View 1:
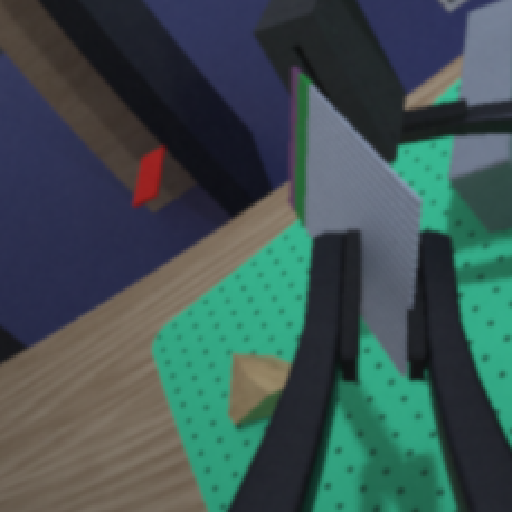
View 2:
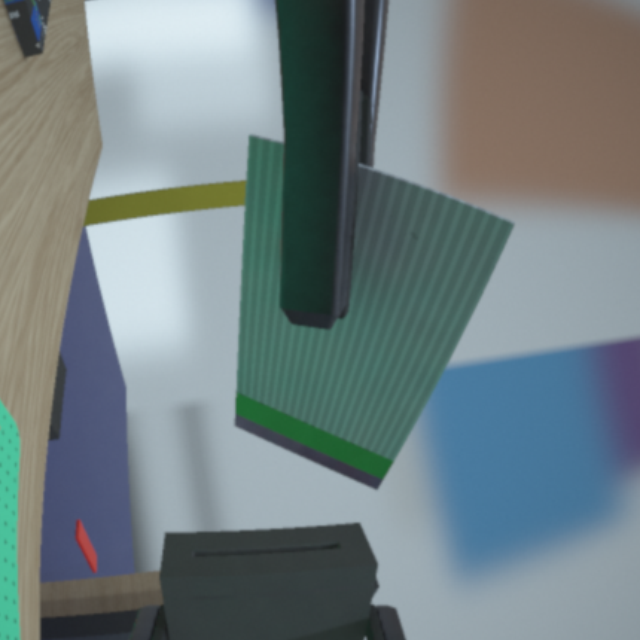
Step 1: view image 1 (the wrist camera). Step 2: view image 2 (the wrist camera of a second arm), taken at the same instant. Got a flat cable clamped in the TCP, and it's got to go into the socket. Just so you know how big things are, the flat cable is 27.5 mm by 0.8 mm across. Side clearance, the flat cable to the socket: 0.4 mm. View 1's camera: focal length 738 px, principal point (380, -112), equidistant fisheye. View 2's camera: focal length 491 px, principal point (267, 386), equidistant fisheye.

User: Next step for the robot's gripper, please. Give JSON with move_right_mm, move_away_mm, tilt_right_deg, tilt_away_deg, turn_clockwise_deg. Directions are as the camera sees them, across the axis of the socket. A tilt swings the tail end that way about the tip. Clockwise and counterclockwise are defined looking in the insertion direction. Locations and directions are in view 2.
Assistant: {"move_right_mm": -6.5, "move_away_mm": -0.7, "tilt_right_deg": -5, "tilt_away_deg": 32, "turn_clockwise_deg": -30}
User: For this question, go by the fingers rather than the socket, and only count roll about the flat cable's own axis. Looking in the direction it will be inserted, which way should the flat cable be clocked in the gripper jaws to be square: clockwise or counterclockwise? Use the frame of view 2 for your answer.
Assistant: Counterclockwise
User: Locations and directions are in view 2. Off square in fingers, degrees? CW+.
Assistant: +4°
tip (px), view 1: (292, 137)
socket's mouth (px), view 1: (326, 100)
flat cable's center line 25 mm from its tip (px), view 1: (336, 197)
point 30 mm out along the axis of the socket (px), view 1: (297, 197)
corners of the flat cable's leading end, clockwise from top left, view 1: (292, 69), (296, 68), (293, 200), (288, 201)
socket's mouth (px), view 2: (267, 550)
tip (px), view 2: (305, 456)
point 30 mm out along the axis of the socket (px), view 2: (268, 406)
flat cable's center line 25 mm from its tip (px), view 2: (331, 362)
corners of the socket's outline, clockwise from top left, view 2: (193, 550), (337, 542), (339, 547), (193, 555)
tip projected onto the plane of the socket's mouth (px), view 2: (301, 548)
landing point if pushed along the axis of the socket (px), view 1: (313, 76)
